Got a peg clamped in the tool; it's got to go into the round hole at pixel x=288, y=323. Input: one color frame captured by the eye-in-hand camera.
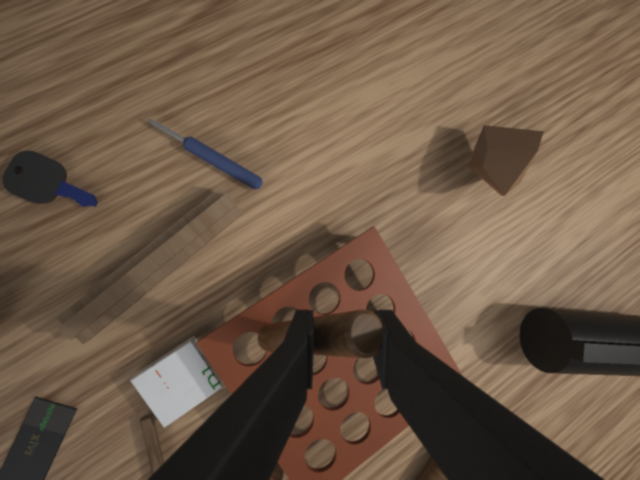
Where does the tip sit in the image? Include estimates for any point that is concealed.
x=269, y=337
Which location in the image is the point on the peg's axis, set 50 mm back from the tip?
x=313, y=335
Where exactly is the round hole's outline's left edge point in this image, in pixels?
x=271, y=324
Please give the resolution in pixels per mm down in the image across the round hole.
2.0
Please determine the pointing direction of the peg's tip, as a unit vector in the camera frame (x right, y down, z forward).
[-0.45, 0.26, 0.85]
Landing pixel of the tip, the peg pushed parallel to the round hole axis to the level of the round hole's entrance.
x=269, y=335
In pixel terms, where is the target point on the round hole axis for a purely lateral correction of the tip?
x=289, y=324
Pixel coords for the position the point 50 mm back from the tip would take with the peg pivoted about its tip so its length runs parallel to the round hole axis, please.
x=278, y=375
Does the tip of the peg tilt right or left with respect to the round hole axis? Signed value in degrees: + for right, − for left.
-15.3
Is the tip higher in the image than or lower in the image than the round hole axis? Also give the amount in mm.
lower, 5.8 mm
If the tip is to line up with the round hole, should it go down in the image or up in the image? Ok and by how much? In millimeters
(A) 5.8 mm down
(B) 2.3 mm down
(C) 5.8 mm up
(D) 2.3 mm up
C
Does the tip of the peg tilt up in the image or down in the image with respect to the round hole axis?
down
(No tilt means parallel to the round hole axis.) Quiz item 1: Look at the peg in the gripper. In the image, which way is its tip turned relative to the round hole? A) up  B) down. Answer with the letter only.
B
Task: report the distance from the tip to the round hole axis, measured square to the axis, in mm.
11.3 mm
